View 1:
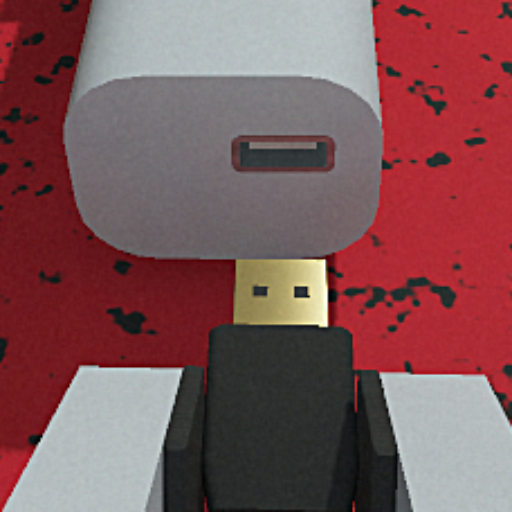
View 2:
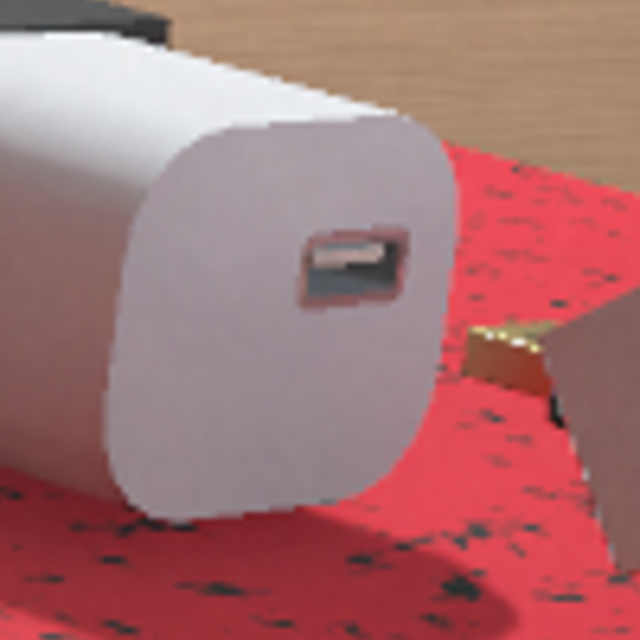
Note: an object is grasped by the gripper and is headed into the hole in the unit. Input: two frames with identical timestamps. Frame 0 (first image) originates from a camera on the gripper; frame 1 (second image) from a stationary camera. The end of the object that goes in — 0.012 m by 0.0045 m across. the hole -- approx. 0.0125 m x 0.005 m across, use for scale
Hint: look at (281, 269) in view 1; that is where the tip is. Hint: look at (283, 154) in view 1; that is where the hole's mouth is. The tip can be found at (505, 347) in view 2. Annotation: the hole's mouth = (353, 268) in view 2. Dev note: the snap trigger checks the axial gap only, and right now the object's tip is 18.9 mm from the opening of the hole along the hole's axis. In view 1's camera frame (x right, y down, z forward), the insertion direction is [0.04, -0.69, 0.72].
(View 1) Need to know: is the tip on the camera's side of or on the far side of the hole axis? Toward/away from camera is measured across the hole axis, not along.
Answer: Far side
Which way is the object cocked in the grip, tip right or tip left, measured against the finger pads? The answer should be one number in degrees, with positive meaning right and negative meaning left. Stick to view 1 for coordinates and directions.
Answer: 0
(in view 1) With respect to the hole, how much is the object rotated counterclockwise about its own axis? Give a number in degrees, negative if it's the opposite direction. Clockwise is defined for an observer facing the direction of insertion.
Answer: -1
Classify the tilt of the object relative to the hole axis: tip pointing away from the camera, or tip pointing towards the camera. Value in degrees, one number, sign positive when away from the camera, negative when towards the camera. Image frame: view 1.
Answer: 1
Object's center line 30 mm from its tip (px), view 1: (279, 472)
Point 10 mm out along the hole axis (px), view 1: (282, 205)
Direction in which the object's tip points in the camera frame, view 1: [0.04, -0.68, 0.73]
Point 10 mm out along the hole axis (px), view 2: (435, 292)
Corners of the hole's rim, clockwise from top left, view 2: (311, 245), (401, 237), (394, 289), (304, 298)
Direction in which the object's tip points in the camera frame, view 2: [-0.61, -0.21, 0.77]
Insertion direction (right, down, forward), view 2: [-0.60, -0.22, 0.77]
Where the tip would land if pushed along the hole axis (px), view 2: (348, 299)
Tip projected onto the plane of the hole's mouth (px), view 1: (282, 169)
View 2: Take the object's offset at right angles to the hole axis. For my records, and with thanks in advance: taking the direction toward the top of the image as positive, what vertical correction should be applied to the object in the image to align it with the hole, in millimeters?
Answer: +2.9 mm
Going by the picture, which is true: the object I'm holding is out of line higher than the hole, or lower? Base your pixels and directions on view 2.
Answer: lower
